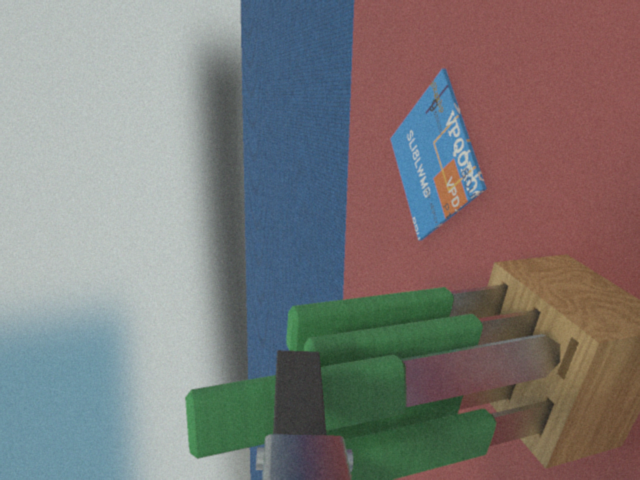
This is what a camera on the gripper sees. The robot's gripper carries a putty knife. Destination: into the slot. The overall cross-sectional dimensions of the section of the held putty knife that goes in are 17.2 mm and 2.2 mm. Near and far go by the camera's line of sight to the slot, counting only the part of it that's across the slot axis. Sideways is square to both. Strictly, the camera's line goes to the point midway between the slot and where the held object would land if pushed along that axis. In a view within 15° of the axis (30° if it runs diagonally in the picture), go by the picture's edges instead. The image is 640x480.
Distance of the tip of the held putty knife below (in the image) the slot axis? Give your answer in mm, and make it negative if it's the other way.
-2.8
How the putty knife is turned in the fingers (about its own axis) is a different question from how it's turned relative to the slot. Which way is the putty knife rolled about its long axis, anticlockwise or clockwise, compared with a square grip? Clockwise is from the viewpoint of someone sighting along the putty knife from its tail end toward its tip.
Anticlockwise
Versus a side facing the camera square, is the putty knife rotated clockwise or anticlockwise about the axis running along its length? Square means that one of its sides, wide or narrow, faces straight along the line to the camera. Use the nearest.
Clockwise
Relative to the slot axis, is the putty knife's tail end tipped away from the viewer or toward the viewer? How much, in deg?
0.0°
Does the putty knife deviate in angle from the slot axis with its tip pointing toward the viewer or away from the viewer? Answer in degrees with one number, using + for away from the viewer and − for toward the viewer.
0.0
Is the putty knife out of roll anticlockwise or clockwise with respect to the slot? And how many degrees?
Anticlockwise, 21.2°
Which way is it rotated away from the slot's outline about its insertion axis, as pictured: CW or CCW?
CCW
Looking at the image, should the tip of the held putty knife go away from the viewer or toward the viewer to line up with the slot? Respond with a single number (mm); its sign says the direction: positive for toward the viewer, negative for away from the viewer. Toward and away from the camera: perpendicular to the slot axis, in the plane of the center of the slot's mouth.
2.5
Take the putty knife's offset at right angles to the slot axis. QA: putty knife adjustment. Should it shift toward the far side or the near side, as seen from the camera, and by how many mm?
Near side, 2.5 mm
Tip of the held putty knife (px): (559, 352)
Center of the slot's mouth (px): (566, 358)
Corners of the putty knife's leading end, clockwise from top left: (558, 343), (560, 344), (560, 362), (558, 361)
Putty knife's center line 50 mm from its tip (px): (454, 373)
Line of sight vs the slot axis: 46.4°
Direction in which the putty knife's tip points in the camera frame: [0.94, -0.07, 0.33]
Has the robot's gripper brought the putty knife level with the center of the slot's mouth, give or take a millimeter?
Yes
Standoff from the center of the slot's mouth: 0.2 mm
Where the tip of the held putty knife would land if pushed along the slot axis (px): (559, 352)
